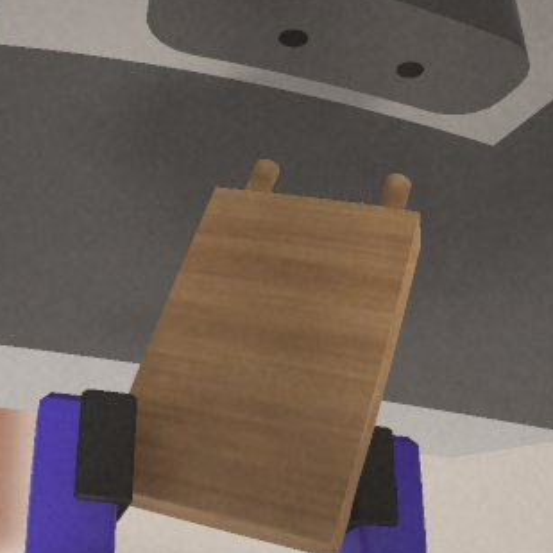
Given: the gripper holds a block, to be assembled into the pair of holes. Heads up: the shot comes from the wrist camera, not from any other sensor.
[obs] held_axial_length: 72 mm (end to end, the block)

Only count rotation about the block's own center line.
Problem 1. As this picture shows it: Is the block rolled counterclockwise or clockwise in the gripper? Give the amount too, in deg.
counterclockwise, 32°

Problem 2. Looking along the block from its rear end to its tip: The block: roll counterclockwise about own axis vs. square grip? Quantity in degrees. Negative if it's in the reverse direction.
32

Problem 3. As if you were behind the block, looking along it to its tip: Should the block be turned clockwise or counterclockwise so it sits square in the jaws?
clockwise
